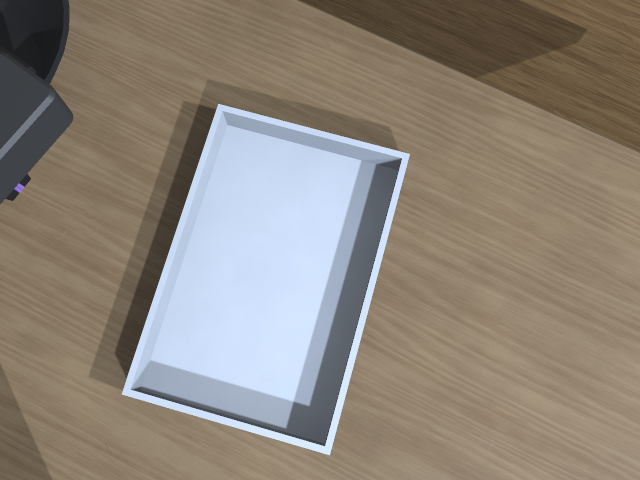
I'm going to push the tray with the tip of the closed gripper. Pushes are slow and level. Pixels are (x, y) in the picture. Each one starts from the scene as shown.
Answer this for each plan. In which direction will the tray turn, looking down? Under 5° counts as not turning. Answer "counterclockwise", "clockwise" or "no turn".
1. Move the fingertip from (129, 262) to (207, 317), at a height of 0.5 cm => counterclockwise
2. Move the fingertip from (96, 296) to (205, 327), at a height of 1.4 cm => counterclockwise
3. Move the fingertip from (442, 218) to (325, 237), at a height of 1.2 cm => counterclockwise
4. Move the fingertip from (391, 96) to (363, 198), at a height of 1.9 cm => clockwise
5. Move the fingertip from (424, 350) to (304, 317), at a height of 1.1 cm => clockwise
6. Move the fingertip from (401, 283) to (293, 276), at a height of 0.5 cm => no turn
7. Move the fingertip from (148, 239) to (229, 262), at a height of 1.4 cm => no turn
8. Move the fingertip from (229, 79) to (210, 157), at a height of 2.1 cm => counterclockwise
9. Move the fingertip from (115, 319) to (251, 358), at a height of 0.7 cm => counterclockwise
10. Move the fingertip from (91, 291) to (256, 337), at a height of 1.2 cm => counterclockwise
